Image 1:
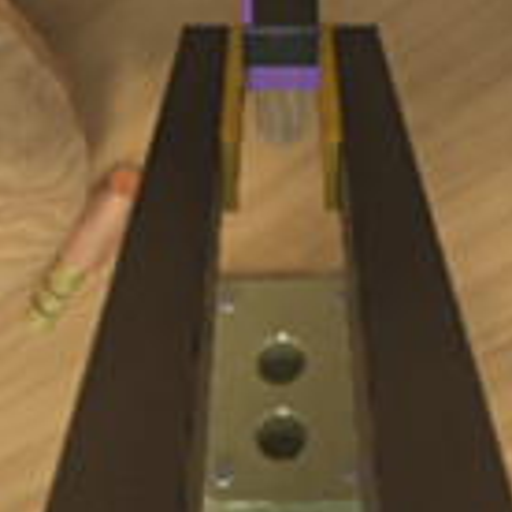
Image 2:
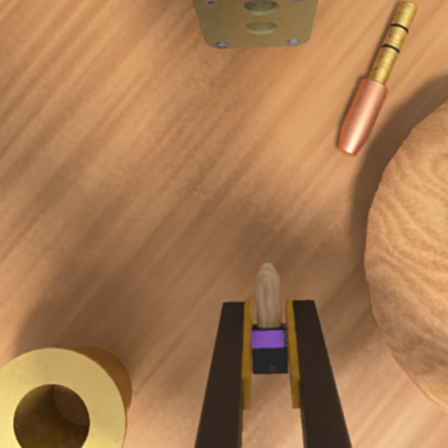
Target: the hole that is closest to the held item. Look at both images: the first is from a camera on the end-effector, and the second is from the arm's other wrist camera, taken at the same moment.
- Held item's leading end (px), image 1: (281, 142)
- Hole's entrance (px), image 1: (281, 360)
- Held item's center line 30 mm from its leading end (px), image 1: (280, 9)
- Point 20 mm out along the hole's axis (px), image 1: (281, 308)
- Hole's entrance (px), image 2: (261, 28)
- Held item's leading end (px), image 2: (267, 262)
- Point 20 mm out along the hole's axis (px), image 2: (262, 92)
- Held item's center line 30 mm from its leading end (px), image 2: (270, 363)
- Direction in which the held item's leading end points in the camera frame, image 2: [-0.03, -1.00, 0.04]
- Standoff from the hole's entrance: 71.6 mm
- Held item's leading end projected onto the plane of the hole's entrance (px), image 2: (260, 27)
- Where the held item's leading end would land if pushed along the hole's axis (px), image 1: (282, 363)
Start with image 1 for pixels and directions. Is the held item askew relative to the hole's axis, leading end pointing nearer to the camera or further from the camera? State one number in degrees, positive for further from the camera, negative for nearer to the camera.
0.1
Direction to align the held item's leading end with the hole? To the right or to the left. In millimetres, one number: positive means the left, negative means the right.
0.1
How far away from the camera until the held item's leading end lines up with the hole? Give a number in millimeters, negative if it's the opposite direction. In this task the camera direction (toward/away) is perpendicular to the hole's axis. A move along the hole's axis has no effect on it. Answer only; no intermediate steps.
0.8
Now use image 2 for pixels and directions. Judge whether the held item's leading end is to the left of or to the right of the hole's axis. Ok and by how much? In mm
Left, 0.1 mm
